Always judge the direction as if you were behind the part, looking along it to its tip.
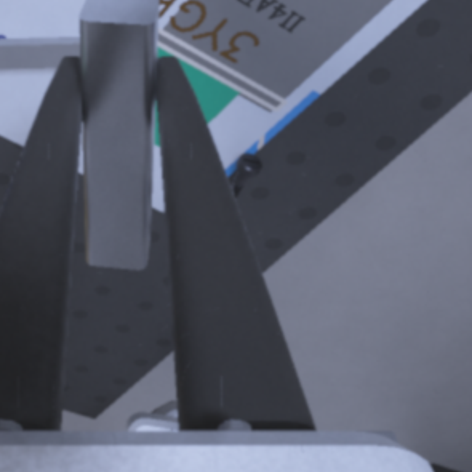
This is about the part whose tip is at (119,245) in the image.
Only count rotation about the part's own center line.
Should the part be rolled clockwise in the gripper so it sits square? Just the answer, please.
no
